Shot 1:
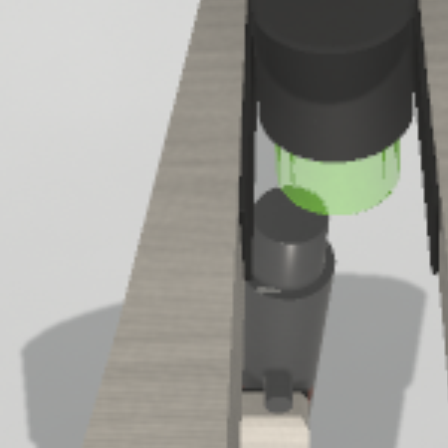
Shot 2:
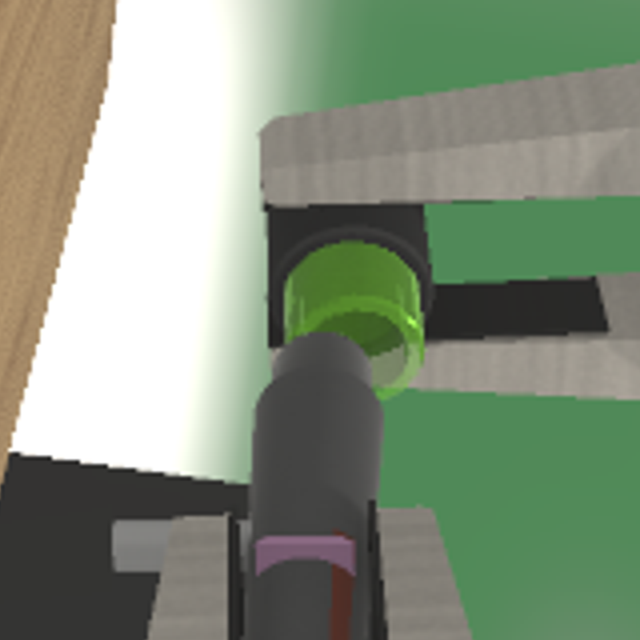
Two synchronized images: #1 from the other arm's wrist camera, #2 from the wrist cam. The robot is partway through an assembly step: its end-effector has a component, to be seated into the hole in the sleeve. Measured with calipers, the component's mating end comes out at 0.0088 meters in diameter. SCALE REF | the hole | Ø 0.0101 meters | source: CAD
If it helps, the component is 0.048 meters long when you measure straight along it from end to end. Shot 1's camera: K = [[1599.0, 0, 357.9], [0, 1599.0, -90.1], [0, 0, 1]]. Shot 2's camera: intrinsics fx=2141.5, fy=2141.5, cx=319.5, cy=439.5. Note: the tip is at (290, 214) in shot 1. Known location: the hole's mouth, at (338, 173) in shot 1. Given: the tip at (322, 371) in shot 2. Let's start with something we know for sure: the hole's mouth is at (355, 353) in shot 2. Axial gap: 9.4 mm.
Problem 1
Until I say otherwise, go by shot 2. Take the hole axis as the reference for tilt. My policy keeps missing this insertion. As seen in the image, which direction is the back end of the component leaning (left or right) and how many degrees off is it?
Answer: Left, 4 degrees

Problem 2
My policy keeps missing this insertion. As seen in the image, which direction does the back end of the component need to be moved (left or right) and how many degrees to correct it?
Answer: Right, 4 degrees

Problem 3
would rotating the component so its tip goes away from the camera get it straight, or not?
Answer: no

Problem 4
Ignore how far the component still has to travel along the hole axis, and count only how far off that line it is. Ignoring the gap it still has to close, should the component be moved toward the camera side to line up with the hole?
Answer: No

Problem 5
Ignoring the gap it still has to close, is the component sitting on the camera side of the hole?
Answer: Yes

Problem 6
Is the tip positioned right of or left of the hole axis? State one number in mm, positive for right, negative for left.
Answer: -3

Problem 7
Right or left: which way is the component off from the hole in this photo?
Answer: It's off to the left.

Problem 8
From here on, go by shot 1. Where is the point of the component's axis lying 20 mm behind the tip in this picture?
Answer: (281, 323)

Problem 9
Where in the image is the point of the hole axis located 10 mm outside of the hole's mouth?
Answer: (340, 238)

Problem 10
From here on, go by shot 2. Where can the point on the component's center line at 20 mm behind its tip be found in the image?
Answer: (313, 504)

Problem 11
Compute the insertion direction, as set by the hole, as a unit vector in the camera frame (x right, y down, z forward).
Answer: [-0.03, -0.64, 0.77]

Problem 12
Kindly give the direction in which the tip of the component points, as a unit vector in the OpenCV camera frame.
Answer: [0.04, -0.57, 0.82]

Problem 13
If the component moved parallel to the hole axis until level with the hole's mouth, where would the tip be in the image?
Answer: (318, 308)

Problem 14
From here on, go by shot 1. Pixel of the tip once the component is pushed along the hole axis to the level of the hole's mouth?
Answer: (286, 153)
